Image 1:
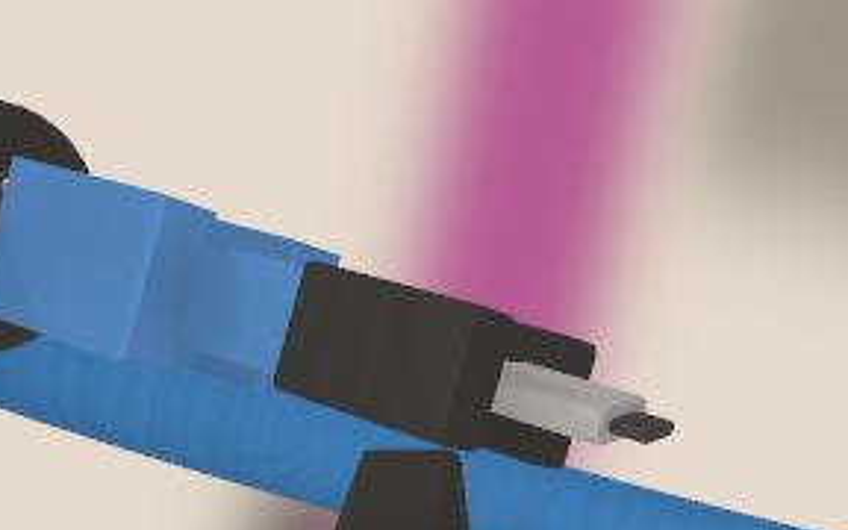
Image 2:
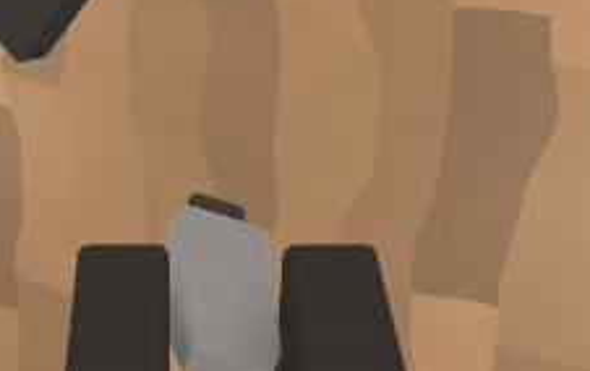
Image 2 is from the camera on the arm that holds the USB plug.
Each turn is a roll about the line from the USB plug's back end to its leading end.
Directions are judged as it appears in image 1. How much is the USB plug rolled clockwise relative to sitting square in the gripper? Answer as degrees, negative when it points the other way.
-20
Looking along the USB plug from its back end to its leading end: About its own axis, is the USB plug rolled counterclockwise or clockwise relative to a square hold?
Clockwise
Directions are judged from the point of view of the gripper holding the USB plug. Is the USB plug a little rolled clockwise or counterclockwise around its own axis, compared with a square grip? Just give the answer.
Clockwise
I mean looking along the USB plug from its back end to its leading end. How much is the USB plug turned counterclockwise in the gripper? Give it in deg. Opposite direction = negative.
-20
